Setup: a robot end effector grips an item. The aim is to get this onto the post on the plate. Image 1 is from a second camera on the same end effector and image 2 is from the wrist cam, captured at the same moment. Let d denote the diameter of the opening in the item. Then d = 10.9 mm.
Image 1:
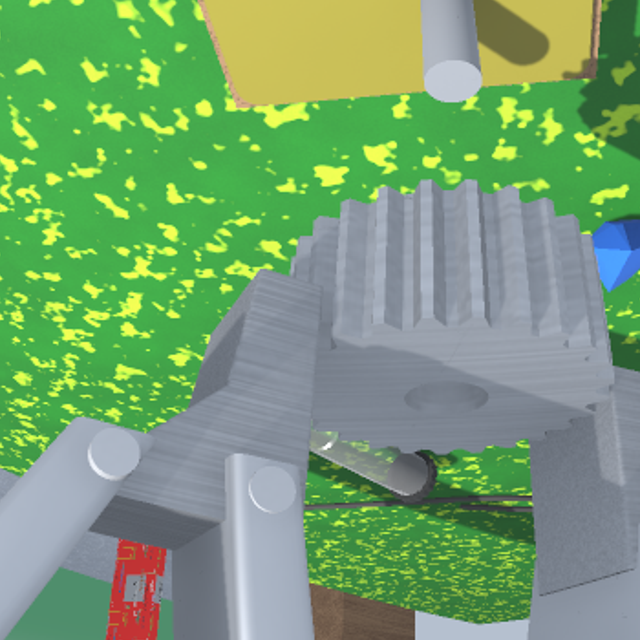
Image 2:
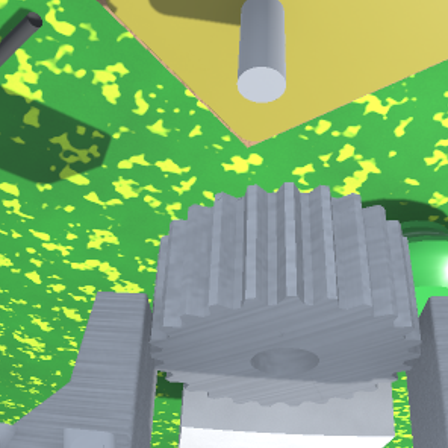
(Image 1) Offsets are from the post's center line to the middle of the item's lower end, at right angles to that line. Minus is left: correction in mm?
3.2 mm
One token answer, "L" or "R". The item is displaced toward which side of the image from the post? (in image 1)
L
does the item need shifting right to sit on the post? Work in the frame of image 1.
yes
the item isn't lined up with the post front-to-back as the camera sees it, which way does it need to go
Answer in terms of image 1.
back, away from the camera
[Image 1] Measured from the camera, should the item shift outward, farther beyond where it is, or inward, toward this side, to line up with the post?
Outward
